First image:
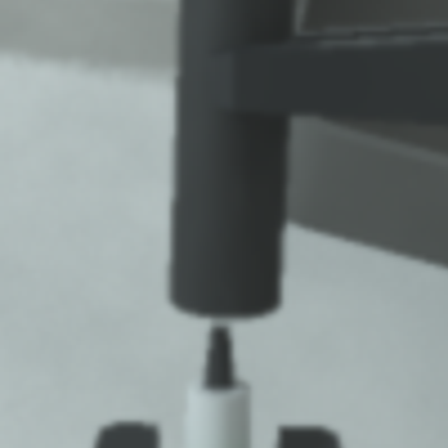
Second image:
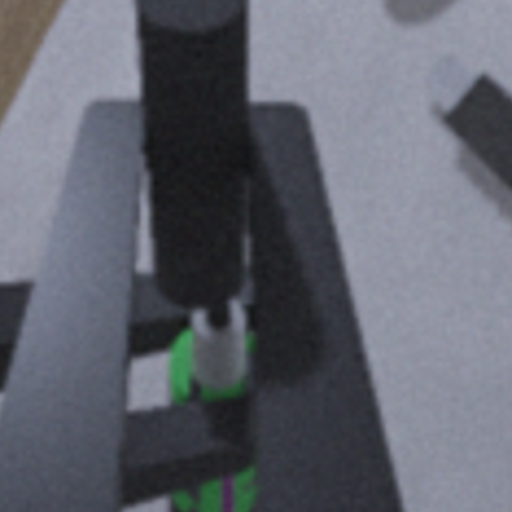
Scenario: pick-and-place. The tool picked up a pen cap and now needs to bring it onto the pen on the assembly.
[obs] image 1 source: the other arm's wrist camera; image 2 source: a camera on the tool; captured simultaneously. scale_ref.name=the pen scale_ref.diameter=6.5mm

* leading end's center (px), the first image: (224, 304)
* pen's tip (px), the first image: (220, 327)
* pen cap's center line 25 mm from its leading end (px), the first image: (236, 32)
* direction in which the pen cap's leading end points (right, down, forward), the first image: [-0.04, 0.99, 0.16]
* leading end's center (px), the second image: (200, 270)
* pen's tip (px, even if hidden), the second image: (219, 285)
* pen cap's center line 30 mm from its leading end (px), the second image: (194, 73)
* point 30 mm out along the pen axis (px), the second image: (223, 88)
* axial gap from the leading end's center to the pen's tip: 2.8 mm
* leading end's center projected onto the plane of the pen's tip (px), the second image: (200, 286)
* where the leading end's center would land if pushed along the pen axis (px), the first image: (224, 333)

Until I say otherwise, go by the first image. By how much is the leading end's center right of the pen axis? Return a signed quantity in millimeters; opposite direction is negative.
+0.4

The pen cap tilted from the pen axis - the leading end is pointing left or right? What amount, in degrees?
left, 1°

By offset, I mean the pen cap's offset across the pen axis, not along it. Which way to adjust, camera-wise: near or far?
Far.

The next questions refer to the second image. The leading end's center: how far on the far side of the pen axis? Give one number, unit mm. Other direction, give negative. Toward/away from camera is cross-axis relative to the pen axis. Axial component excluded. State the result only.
-0.2

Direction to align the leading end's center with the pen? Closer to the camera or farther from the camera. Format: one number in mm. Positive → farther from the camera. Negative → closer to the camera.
+0.2
